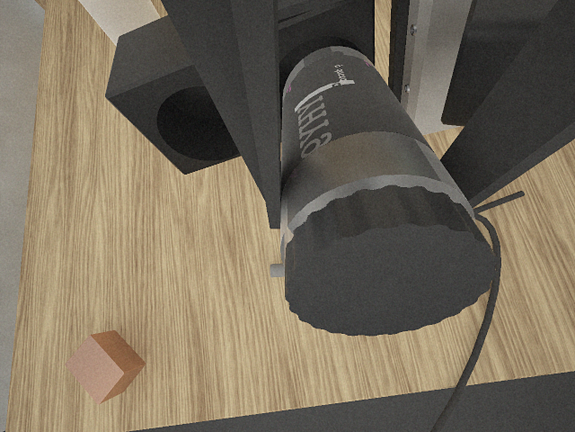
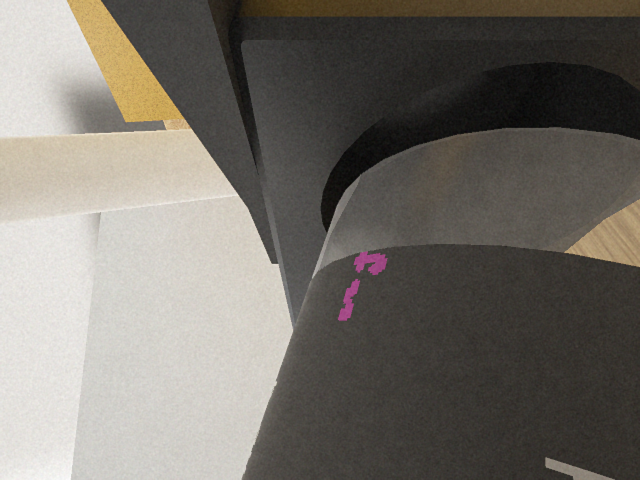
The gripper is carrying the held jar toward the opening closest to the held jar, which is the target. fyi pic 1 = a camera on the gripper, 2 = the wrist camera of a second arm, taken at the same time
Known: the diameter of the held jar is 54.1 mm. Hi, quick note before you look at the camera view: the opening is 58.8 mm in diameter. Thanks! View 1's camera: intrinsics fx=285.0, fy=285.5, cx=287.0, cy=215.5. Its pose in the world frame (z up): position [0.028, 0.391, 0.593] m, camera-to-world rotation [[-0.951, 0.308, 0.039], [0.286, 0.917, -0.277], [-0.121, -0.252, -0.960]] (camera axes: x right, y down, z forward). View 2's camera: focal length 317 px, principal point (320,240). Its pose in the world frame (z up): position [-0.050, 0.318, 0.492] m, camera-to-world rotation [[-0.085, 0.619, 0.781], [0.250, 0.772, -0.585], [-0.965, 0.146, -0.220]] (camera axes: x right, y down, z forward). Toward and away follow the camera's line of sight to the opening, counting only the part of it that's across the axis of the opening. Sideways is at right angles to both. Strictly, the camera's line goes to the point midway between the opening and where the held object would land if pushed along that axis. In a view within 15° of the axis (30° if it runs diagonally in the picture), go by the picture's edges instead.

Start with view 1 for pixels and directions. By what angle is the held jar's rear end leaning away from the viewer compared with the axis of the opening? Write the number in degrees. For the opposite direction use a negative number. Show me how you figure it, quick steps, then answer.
Leading end at (330,99)
50 mm back along its center line: (343,146)
If it were straight, that would be at (356,168)
The difference has a component of 20.6 px toward the viewer
At about 1.35 px/mm, that's 20.6 / 1.35 = 15.3 mm
Its rear end leans asin(15.3 / 50) = 18° that way, so its leading end points away from the viewer
Final answer: -18
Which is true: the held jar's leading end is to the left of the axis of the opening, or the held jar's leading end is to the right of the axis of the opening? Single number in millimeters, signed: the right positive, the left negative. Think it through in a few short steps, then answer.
Leading end at (330,99), opening at (318,89)
Gap along the axis ≈ 12.3 mm
Pushed straight in, it lands at (325,85)
Its miss has a component of 7.5 px to the right
Scale that way ≈ 1.78 px/mm
Offset = 7.5 / 1.78 = 4.2 mm
Final answer: +4.2
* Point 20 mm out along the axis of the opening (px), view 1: (326,111)
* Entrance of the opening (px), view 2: (463,208)
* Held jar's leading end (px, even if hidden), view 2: (488,248)
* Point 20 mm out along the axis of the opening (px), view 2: (493,300)
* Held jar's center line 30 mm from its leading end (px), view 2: (476,446)
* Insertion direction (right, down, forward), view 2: [0.00, -0.83, 0.55]
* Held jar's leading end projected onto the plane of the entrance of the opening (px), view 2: (469,194)
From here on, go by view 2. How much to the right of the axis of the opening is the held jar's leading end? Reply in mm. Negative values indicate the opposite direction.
+1.8
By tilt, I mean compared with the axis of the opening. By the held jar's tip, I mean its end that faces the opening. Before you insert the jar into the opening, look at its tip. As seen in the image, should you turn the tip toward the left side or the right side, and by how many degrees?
The left side, 17 degrees
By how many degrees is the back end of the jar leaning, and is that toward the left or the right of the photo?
17°, toward the left.
